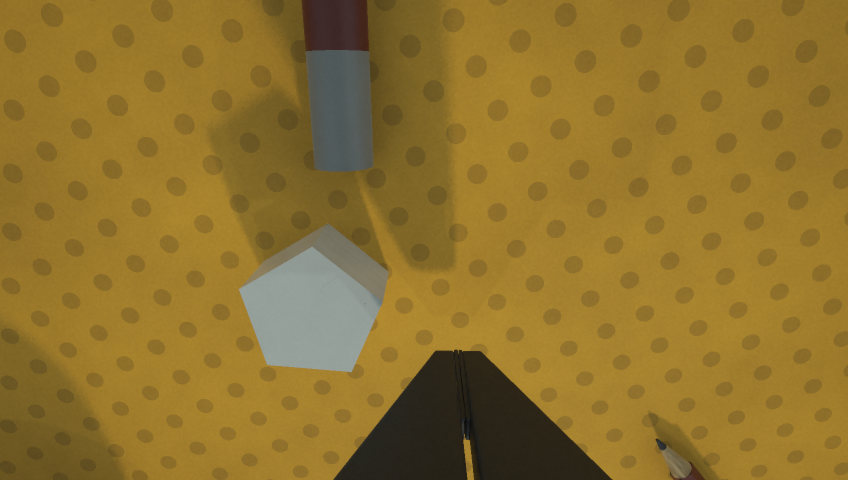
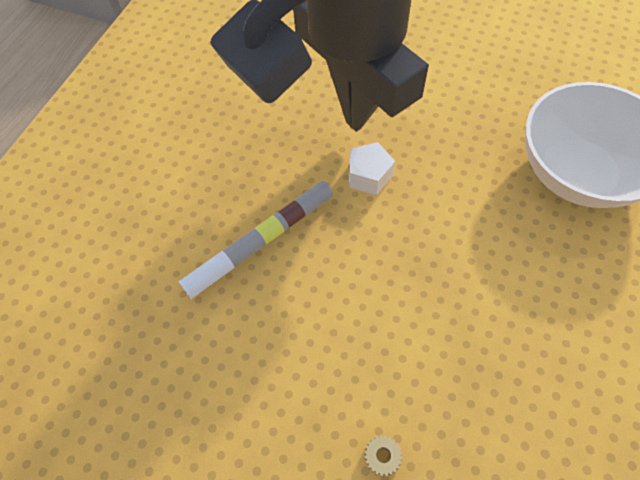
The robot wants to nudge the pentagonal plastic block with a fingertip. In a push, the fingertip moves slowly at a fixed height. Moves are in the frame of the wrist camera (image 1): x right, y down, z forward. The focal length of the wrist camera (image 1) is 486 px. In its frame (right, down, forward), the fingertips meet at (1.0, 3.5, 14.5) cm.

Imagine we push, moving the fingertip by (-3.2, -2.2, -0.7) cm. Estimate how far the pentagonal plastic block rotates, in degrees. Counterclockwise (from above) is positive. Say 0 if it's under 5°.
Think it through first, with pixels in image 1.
The push goes from (457, 358) to (347, 286).
In image 1, it goes mostly left.
The center of mass is at (318, 299). Projected to the push's height, it's at (316, 304).
The push's line passes above the center of mass.
Pushing left, above the center of mass, turns it counterclockwise.
Answer: 30
